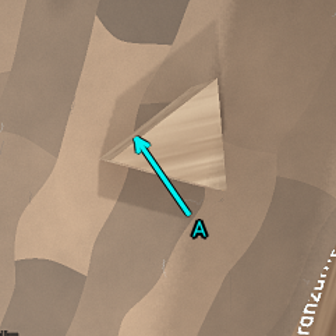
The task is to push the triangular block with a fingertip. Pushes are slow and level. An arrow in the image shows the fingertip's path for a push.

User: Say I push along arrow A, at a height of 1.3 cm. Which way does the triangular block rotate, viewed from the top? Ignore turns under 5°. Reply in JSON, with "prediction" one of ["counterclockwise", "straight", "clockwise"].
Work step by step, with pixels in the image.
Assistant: The push goes from (188, 213) to (136, 139).
In the image, it goes mostly up.
The center of mass is at (173, 145).
The push's line passes left of the center of mass.
Pushing up, left of the center of mass, turns it clockwise.
Answer: {"prediction": "clockwise"}
